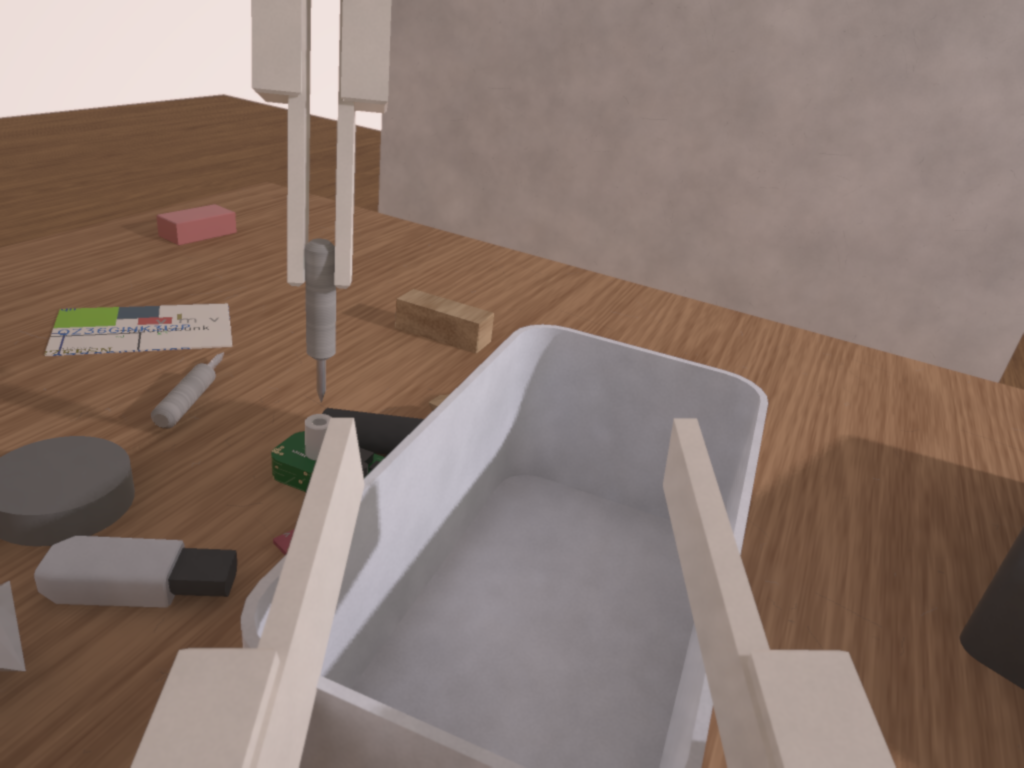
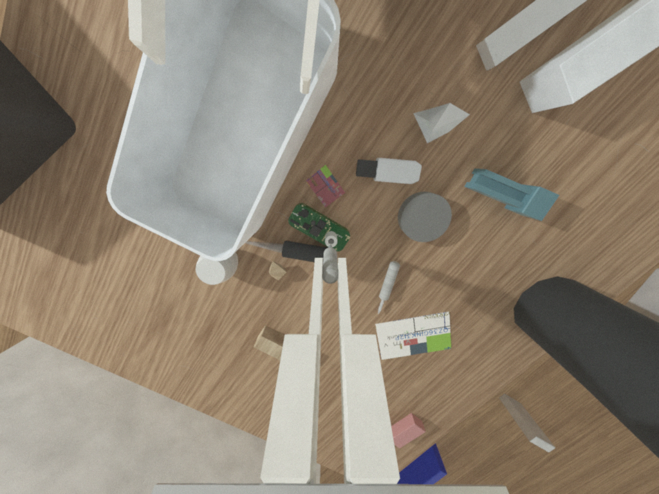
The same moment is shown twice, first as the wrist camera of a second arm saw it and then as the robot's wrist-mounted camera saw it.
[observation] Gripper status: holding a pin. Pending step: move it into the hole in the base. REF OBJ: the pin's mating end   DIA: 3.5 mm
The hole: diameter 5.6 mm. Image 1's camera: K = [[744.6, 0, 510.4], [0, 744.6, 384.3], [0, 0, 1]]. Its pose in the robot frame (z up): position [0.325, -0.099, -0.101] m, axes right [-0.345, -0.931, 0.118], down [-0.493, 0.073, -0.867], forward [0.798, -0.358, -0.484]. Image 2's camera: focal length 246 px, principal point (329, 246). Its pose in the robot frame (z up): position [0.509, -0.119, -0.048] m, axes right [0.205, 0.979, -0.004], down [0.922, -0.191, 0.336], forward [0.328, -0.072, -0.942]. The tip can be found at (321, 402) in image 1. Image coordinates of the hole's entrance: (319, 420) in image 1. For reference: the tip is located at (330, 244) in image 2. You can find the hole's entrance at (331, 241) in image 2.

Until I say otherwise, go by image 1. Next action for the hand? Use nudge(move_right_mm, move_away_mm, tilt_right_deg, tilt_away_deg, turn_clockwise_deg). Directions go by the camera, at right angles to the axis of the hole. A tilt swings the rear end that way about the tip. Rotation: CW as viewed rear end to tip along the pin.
nudge(-0.7, -0.1, 0, 0, 0)
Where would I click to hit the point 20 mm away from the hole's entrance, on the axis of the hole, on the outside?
(319, 377)
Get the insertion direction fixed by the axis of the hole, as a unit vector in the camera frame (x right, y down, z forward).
[-0.12, 0.87, 0.48]
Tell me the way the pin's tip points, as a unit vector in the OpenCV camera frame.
[-0.12, 0.87, 0.48]
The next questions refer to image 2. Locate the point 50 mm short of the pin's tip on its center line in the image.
(330, 267)
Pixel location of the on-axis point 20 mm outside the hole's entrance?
(331, 248)
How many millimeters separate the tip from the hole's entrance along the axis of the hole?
8.7 mm
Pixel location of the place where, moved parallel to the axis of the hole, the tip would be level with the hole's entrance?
(330, 241)
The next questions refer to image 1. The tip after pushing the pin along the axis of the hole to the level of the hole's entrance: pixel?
(321, 420)
